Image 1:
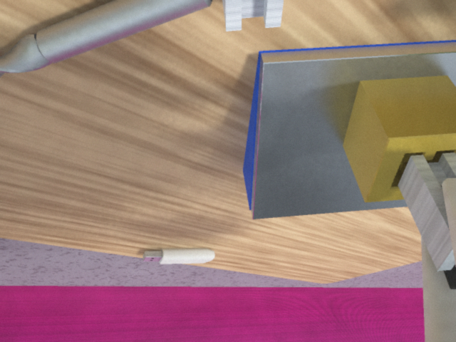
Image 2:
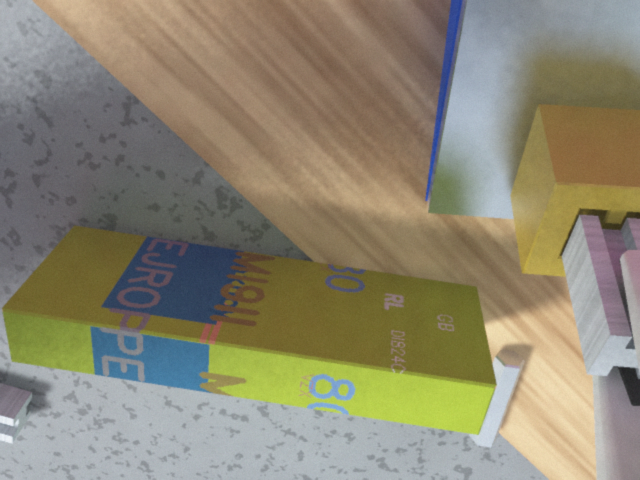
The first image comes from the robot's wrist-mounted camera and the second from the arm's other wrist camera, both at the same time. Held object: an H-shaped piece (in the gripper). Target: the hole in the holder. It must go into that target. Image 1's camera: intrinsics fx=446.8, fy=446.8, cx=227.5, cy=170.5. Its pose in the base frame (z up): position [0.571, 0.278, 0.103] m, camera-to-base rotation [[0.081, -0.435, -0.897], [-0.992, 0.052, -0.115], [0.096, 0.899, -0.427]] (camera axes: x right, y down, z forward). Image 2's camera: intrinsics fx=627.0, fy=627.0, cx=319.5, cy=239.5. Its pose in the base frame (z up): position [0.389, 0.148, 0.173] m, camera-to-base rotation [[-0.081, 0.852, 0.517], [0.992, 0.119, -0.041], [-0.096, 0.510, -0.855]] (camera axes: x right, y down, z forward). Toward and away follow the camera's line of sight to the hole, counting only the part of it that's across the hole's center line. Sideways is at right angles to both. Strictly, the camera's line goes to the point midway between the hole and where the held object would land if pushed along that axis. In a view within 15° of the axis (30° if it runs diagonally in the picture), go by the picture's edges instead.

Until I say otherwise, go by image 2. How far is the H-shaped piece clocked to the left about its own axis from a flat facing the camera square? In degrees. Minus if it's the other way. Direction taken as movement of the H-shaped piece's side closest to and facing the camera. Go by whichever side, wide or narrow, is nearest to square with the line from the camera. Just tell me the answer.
-27

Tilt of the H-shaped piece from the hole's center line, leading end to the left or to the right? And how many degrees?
0°

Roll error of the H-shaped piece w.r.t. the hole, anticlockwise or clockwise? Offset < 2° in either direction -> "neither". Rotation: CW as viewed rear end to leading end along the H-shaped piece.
neither

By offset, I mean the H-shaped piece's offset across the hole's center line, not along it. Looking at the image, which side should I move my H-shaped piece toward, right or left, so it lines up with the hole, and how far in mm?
Right, 0.9 mm

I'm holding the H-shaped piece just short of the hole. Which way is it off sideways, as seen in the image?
Left.
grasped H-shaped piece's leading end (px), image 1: (425, 169)
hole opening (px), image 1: (422, 170)
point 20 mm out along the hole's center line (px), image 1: (450, 223)
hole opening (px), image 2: (606, 237)
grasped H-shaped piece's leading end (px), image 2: (601, 238)
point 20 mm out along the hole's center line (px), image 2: (627, 312)
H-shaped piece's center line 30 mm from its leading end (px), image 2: (635, 357)
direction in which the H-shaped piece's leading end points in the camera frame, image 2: [0.10, -0.73, 0.67]
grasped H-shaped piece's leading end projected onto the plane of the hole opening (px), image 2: (601, 238)
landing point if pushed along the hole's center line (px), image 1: (425, 169)
